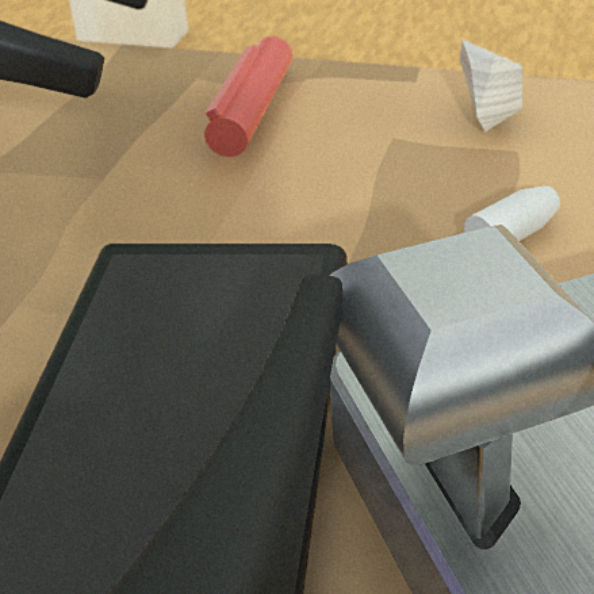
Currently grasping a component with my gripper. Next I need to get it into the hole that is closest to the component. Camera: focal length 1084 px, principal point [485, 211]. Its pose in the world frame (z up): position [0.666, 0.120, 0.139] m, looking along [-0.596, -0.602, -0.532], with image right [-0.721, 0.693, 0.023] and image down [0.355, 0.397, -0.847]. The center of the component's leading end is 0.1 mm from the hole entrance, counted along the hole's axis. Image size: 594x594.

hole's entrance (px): [465, 472]
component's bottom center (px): [461, 472]
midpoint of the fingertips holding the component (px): [472, 295]
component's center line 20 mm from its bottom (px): [463, 372]
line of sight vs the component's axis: 44°
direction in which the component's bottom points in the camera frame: [-0.02, 0.85, 0.53]
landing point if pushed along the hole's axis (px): [461, 473]
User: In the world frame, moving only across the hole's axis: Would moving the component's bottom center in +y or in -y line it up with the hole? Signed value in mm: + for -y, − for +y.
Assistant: 0
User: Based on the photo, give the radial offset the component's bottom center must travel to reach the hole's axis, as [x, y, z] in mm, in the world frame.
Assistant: [-0.6, 0.3, 0.0]
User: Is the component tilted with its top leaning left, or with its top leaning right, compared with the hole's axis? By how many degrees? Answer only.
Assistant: 0°
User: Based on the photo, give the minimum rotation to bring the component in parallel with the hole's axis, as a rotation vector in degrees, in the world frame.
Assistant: [0, 0, 0]
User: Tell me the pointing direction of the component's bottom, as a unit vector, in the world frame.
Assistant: [0.00, 0.00, -1.00]
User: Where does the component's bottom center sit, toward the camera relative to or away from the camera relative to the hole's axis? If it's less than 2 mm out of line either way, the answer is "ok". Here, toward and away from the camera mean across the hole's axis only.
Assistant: ok
